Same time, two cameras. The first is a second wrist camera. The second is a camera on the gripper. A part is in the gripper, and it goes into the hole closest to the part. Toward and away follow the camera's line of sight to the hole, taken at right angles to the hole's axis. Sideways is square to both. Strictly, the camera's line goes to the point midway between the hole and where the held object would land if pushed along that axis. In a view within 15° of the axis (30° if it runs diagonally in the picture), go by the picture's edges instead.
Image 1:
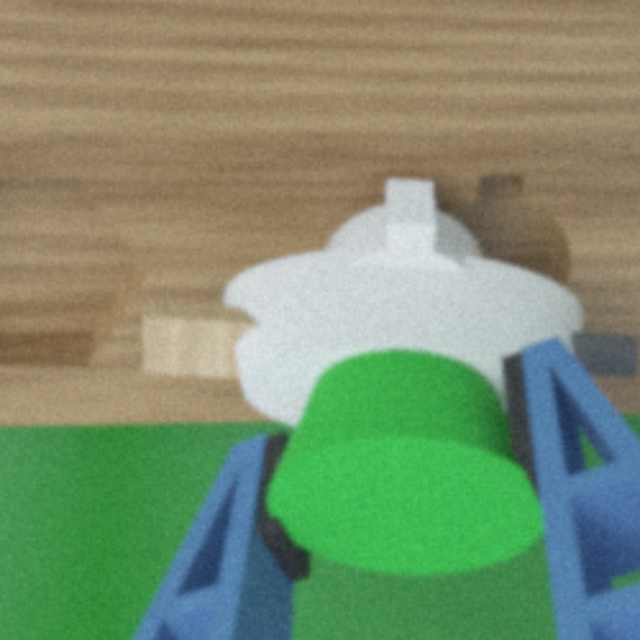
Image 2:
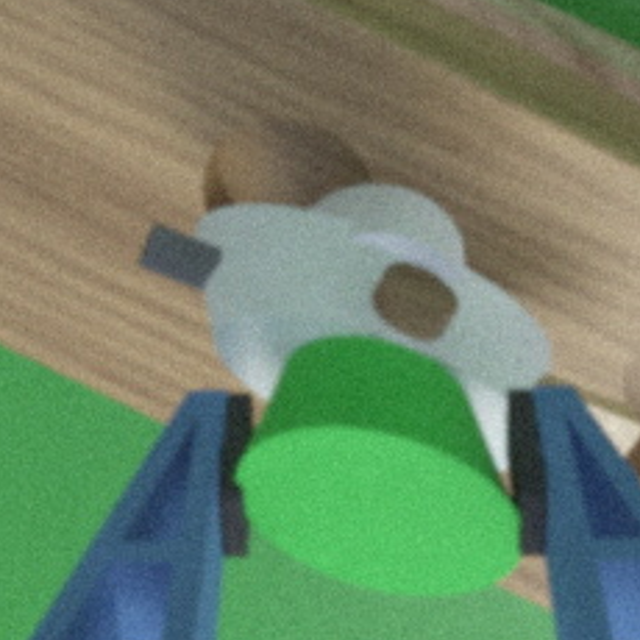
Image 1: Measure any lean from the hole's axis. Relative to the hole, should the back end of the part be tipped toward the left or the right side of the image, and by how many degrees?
Toward the right side, 8 degrees
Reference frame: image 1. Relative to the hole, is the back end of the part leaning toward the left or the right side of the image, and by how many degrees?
Toward the left side, 8 degrees
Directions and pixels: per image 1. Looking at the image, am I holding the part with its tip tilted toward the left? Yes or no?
No
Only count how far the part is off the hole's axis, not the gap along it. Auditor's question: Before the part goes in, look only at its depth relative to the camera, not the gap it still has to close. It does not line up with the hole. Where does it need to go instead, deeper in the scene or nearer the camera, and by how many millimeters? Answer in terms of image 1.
Deeper in the scene, 5.2 mm
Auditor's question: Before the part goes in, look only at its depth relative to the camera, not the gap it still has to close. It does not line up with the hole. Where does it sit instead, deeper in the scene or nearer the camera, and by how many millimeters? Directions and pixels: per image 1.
Nearer the camera, 5.2 mm
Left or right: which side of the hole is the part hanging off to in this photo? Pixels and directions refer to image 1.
left
